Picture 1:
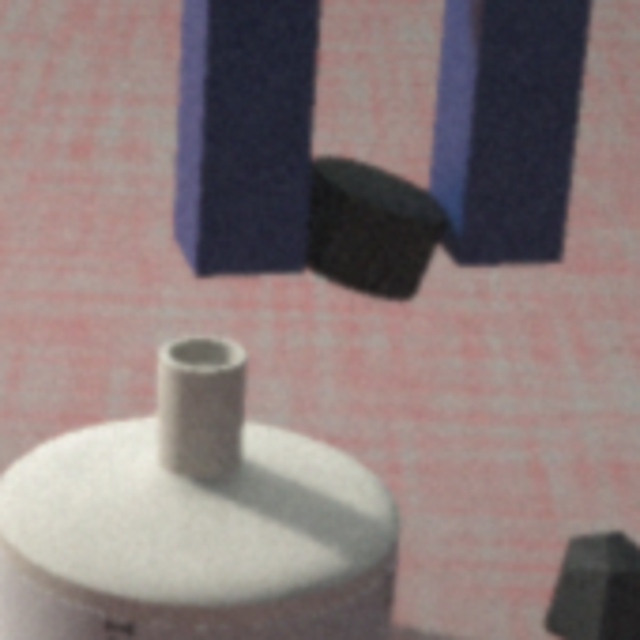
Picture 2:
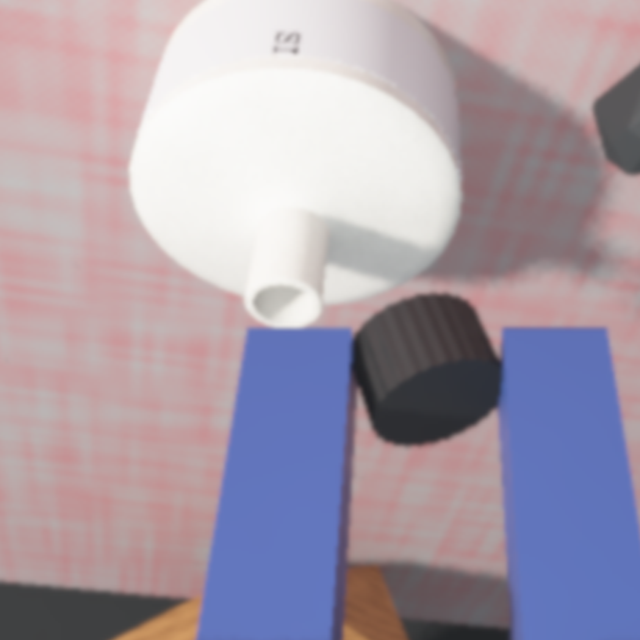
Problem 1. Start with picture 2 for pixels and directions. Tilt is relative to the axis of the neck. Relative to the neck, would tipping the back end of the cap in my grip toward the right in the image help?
No
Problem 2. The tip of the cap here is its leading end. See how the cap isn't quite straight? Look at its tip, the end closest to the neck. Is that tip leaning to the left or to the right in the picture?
Left
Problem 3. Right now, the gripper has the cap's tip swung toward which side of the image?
Left
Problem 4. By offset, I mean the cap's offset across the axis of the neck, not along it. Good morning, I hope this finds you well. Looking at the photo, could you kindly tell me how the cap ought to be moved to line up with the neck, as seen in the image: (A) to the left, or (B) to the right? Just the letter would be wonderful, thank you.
A
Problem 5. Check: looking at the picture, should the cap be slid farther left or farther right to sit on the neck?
Farther left
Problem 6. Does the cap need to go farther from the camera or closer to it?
Farther from the camera, by 6 mm.
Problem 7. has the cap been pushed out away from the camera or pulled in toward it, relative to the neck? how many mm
pulled in toward the camera, 6 mm
